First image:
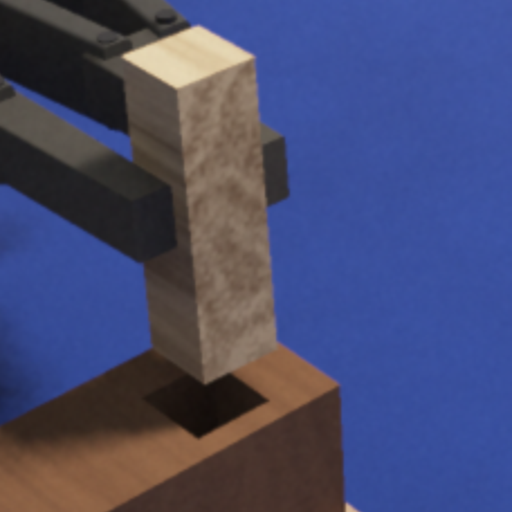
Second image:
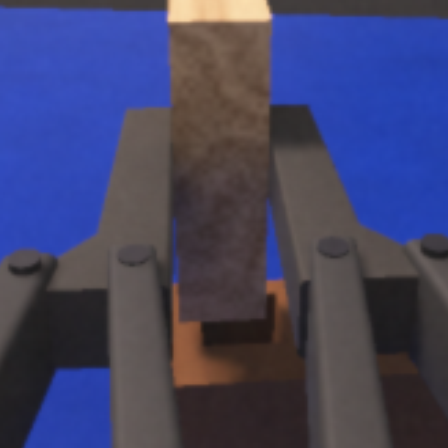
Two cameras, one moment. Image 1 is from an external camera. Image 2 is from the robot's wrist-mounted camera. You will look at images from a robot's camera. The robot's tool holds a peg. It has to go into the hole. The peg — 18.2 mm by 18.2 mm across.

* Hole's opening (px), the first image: (205,399)
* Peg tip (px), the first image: (214,348)
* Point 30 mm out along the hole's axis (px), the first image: (196,277)
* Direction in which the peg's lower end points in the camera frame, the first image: [0.05, 0.87, 0.48]
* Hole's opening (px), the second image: (240,318)
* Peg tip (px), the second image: (220,293)
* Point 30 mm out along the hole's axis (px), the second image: (244,201)
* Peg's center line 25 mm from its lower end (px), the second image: (219,195)
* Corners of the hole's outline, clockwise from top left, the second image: (198,296), (275,293), (287,342), (202,346)
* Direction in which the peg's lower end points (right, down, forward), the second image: [-0.01, 0.90, 0.43]
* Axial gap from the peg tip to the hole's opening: 9 mm
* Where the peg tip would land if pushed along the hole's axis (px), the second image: (219,326)
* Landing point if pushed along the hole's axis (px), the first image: (216,383)
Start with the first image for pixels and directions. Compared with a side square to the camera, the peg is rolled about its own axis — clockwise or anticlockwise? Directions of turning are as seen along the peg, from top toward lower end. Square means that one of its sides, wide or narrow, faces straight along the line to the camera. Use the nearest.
Anticlockwise
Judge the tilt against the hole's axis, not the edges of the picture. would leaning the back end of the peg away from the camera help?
no
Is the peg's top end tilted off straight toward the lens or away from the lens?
Away from the lens, 4 degrees.
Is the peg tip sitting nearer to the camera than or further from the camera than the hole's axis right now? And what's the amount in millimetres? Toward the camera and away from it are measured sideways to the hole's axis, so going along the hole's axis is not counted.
5 mm further
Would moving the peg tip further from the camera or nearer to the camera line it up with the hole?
Nearer
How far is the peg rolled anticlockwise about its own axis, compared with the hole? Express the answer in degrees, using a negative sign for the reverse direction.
-2
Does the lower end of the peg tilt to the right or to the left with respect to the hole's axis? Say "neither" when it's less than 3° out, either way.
neither
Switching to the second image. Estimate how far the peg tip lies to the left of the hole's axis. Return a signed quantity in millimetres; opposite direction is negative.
5
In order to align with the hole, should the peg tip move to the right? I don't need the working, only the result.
Yes
